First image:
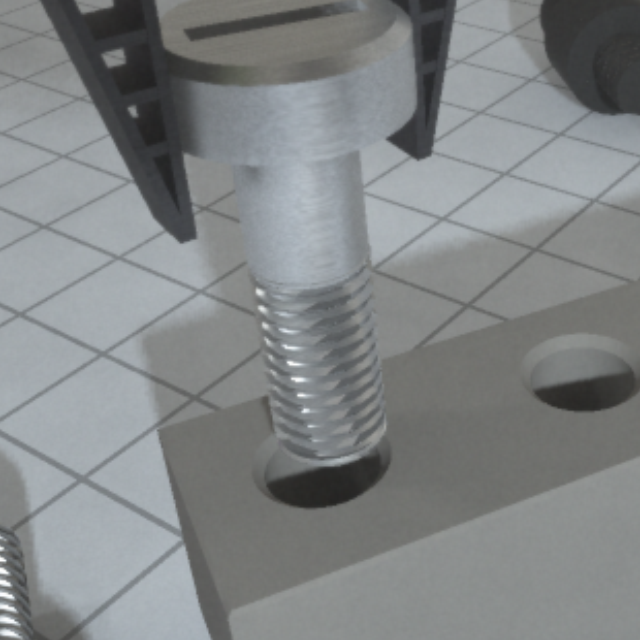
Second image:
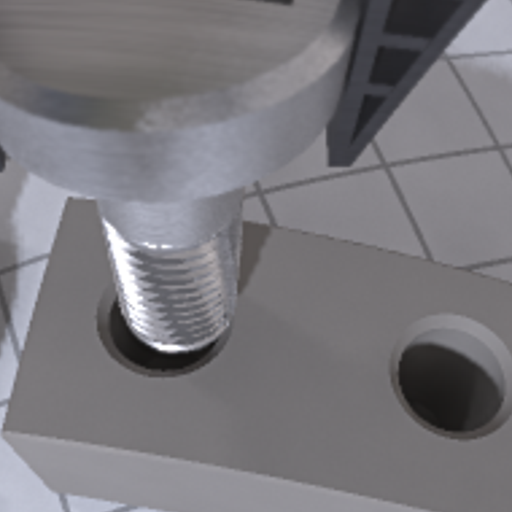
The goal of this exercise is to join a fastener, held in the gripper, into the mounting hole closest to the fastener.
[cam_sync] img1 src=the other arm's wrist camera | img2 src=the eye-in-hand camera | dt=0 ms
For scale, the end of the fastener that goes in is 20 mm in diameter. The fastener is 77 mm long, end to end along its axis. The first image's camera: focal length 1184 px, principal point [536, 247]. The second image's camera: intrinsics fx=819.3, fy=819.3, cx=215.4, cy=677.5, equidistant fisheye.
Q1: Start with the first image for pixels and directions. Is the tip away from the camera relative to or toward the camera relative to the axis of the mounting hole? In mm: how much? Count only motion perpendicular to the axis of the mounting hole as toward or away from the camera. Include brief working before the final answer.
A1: The first image: tip at [331, 432], mounting hole at [322, 459]
The second image: tip at [178, 303], mounting hole at [164, 314]
Let g be the gap along the axis, d the offset away from the first image's camera, and s the offset to the right in the first image
s ≈ 2.4 mm
In the first image it looks 4.3 mm out along the axis: 0.75 g + 0.66 d = 4.3
In the second image it looks 2.6 mm across the axis (right is positive): 0.54 d + 0.84 s = 2.6
Solving: g = 4.8 mm, d = 1.1 mm
So: 1.1 mm away
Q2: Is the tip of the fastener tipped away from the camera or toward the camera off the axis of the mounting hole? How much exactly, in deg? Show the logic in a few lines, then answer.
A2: Tip at [331, 432]
50 mm back along its center line: [299, 183]
If it were straight, that would be at [297, 183]
The difference has a component of 0.4 px away from the camera
At about 3.05 px/mm, that's 0.4 / 3.05 = 0.1 mm
Its back end leans asin(0.1 / 50) = 0° that way
So: 0 degrees
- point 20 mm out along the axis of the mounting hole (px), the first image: [308, 369]
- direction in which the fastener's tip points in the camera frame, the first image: [0.01, 0.85, 0.53]
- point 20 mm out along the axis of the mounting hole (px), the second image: [157, 263]
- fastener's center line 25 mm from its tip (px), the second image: [173, 231]
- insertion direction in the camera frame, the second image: [0.00, -0.01, 1.00]
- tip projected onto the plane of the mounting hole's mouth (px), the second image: [179, 314]
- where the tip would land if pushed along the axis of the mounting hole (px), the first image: [334, 452]
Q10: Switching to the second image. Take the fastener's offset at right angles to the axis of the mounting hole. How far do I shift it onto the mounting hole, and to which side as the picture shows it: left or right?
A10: 2.6 mm to the left
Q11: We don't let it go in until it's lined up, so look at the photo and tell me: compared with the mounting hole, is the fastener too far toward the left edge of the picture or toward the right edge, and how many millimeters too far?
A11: Toward the right edge, 2.6 mm
